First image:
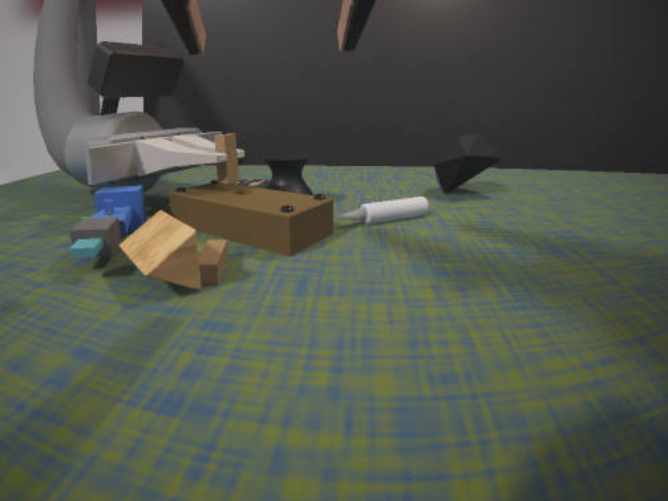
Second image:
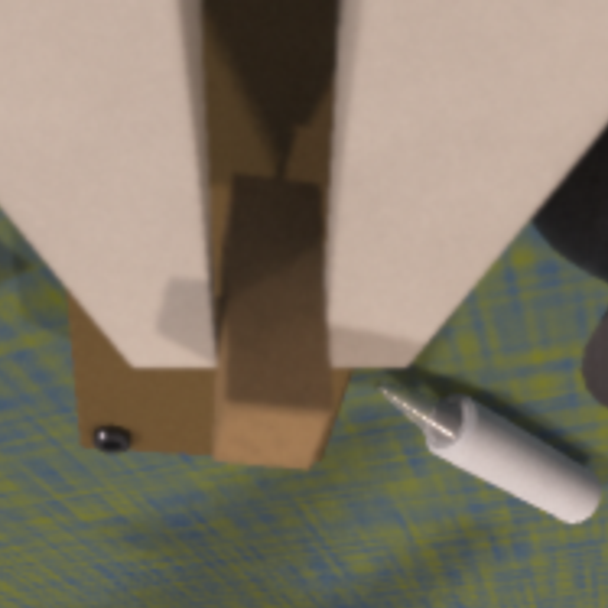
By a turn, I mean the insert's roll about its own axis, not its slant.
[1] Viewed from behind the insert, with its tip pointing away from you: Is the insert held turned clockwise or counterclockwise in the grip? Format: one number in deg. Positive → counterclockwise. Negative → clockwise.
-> -10
